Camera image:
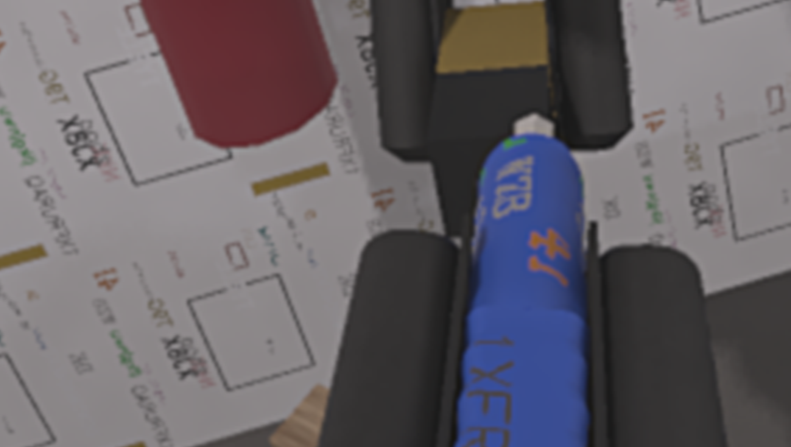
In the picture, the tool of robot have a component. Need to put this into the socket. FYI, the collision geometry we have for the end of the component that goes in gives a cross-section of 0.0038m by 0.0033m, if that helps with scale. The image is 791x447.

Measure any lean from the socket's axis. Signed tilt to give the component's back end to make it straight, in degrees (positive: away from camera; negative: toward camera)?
+7°

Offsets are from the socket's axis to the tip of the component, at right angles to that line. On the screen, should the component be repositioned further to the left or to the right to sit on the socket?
It should be repositioned further to the left.

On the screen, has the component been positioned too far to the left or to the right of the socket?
It has been positioned too far to the right.

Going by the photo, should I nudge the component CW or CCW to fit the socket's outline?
Nudge it 8° CCW.

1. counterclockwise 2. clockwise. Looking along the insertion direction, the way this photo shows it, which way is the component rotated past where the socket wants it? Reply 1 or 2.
2

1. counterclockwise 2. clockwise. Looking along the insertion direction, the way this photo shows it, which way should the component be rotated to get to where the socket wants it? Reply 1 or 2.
1

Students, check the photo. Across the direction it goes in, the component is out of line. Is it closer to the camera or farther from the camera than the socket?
Closer
